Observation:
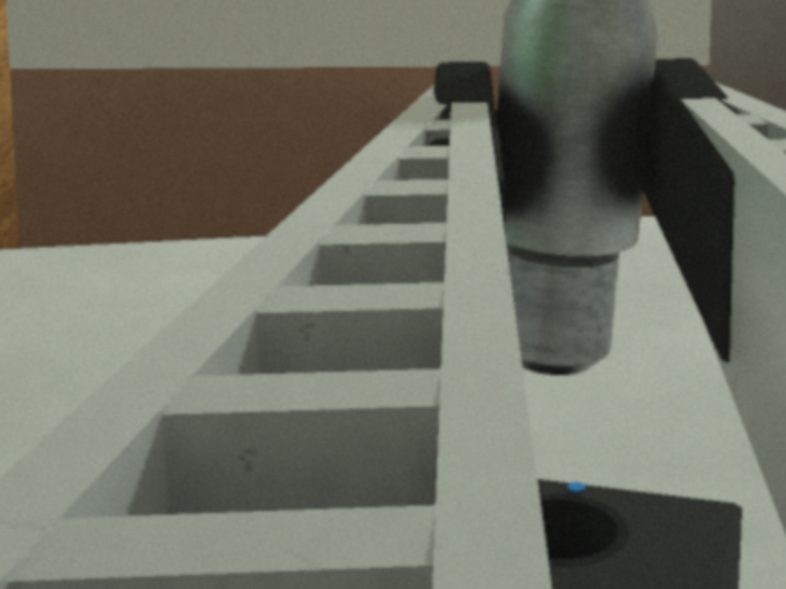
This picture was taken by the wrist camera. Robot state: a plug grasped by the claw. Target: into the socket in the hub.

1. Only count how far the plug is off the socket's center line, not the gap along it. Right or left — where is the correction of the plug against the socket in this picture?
Right
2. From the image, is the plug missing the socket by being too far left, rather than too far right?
Yes
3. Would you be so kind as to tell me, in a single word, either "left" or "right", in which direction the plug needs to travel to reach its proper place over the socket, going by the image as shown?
right
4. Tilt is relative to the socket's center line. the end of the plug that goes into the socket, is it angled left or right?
left
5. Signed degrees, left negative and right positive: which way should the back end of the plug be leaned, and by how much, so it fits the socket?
-4°
